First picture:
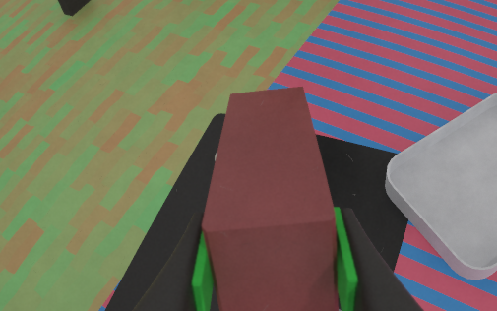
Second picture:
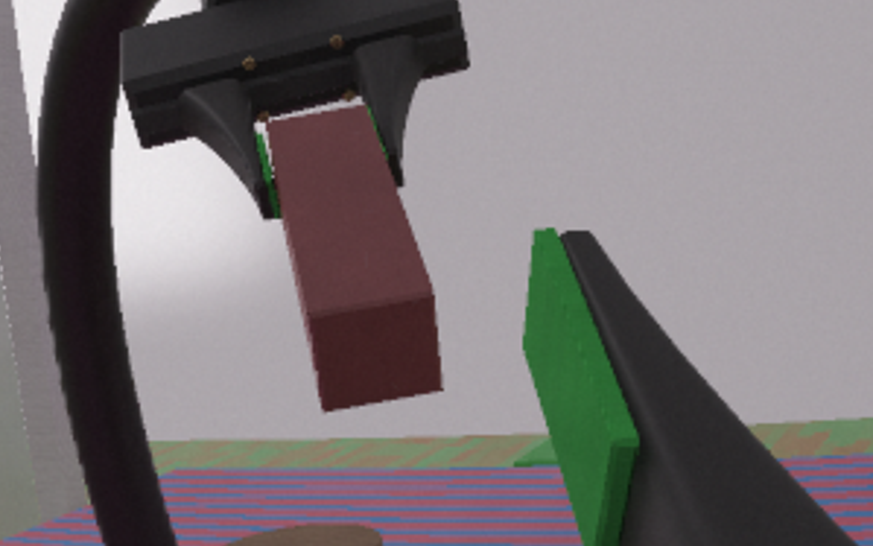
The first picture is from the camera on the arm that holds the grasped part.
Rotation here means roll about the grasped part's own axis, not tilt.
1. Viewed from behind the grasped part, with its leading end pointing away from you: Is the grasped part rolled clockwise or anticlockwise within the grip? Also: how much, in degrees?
4 deg anticlockwise

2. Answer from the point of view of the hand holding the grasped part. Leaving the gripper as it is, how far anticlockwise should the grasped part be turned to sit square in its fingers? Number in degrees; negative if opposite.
-4
